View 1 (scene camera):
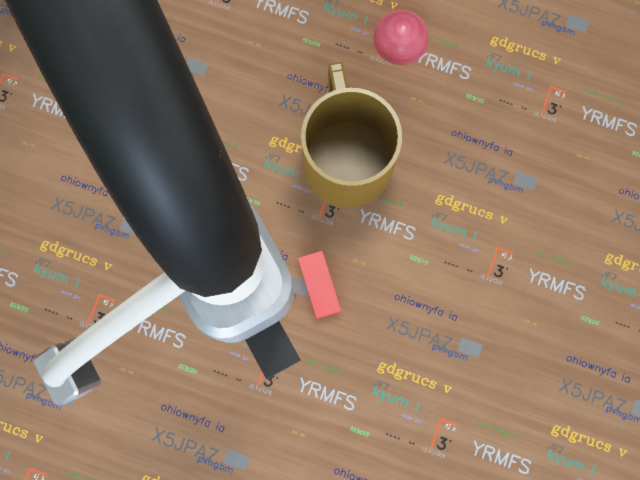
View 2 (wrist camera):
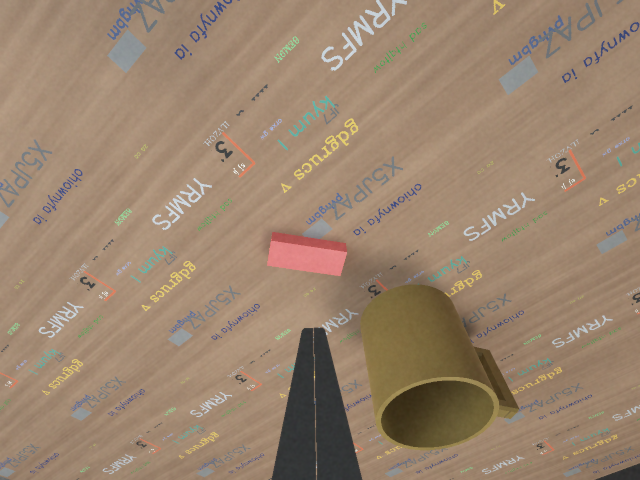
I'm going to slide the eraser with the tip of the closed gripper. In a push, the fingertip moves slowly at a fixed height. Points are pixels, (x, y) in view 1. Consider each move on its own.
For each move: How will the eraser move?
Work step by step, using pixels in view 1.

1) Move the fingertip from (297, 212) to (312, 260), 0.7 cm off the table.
Center of mass: (319, 284)
The line of the push goes through the center of mass.
That leaves almost no lever to turn it.
Answer: It slides along with almost no turn.

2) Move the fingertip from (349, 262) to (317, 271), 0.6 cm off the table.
Center of mass: (319, 284)
Looking along the push, its line passes 1.2 cm right of the center of mass.
Pushing on the right turns it counterclockwise.
Answer: It slides, and turns counterclockwise by about 20° (seen from above).

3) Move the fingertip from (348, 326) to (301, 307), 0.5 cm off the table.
Center of mass: (319, 284)
Looking along the push, its line passes 2.4 cm left of the center of mass.
Pushing on the left turns it clockwise.
Answer: It slides, and turns clockwise by about 30° (seen from above).
